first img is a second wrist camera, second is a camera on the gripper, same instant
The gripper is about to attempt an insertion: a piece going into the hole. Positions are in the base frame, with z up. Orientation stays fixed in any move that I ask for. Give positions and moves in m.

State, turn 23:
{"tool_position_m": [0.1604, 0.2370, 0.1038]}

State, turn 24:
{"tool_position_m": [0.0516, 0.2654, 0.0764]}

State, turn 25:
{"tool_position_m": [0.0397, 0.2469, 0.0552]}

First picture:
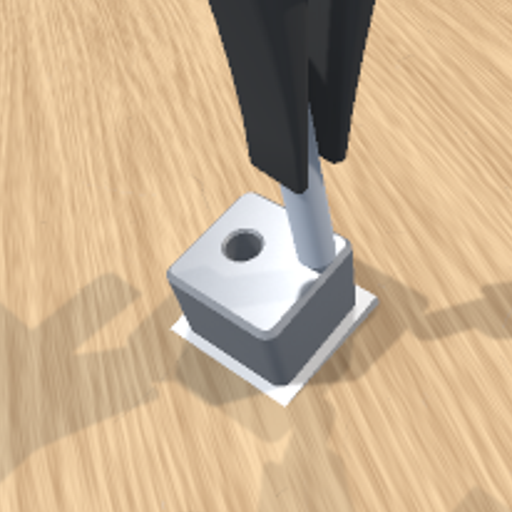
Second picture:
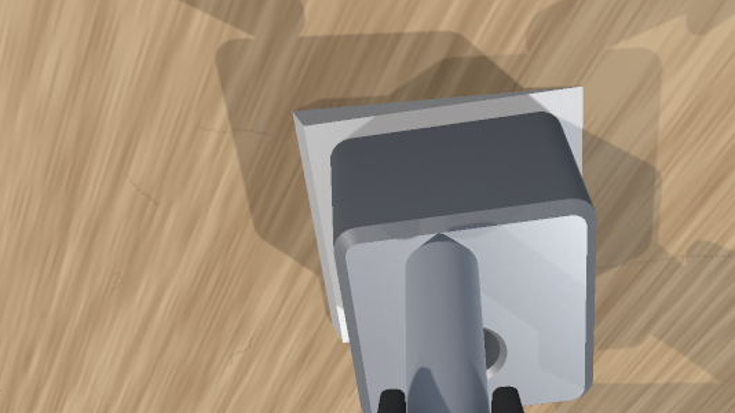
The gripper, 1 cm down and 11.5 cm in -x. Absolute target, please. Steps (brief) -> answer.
Now at [0.0397, 0.2469, 0.0552]
Move by [-0.1150, 0.0000, -0.0100]
x: 0.0397 - 0.1150 = -0.0753
y: 0.2469 + 0.0000 = 0.2469
z: 0.0552 - 0.0100 = 0.0452
So: [-0.0753, 0.2469, 0.0452]
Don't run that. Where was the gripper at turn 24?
[0.0516, 0.2654, 0.0764]
